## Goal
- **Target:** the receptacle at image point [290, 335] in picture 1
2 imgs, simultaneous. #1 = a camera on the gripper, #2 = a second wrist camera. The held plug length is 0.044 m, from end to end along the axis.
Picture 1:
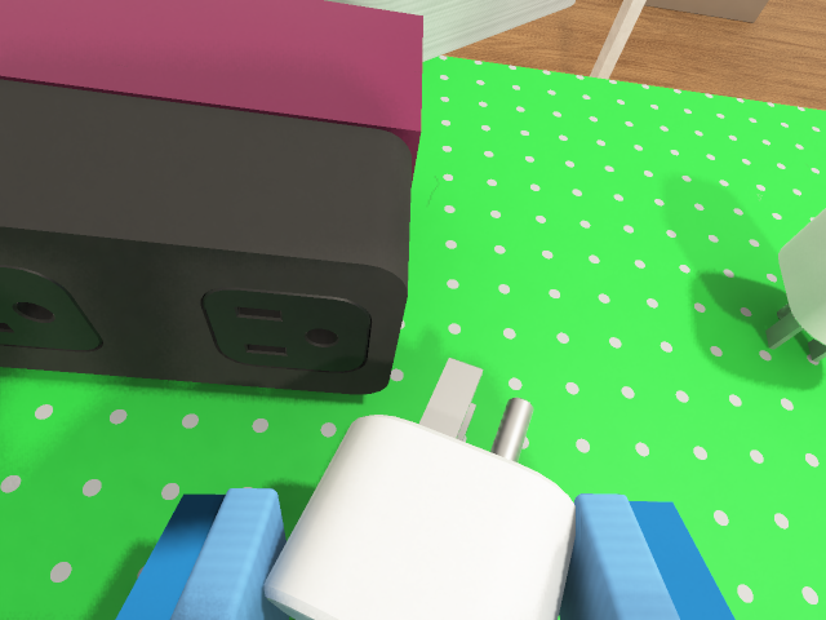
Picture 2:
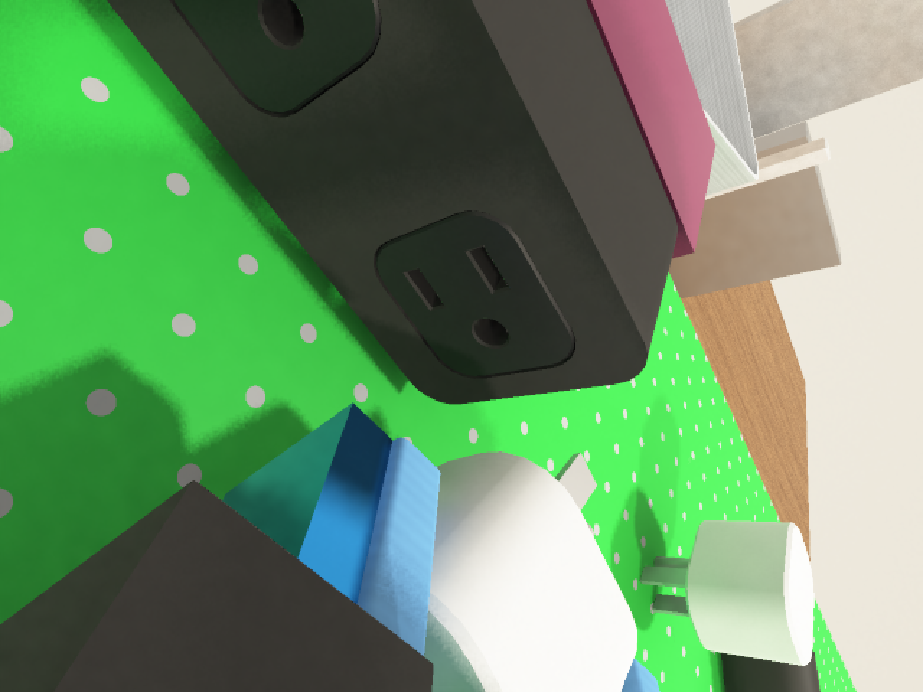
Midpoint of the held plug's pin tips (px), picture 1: [490, 392]
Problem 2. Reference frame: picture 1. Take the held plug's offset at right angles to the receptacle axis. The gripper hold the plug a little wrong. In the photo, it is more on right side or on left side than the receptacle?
Right side
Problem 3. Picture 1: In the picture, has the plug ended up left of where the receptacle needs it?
No
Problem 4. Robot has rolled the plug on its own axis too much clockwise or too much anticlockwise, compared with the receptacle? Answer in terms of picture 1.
anticlockwise
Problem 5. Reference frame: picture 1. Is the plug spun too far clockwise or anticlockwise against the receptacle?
anticlockwise
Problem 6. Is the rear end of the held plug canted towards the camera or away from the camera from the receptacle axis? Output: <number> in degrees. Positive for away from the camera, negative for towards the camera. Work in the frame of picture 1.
-2.3
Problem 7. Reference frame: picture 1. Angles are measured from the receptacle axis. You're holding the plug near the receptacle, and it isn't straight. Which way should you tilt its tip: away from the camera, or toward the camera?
toward
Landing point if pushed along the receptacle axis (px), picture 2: [580, 458]
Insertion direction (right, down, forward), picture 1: [0.02, -0.82, 0.57]
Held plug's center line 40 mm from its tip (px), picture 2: [437, 683]
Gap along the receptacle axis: 9.2 mm
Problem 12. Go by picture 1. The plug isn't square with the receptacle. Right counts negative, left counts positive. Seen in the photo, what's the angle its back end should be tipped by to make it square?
-22.1°
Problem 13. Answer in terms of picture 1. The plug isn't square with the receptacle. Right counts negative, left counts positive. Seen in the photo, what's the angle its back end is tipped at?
22.1°
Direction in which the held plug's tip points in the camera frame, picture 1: [0.39, -0.72, 0.58]
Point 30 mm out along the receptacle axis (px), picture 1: [259, 500]
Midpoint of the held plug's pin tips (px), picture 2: [567, 500]
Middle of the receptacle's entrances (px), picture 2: [471, 306]
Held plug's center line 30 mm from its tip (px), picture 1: [428, 555]
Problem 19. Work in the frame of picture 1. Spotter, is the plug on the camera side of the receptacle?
No
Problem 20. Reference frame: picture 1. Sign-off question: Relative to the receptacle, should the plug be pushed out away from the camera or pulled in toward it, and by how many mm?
In toward the camera, 1.3 mm
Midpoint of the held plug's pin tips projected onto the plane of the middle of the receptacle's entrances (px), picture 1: [486, 349]
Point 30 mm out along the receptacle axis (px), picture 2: [382, 457]
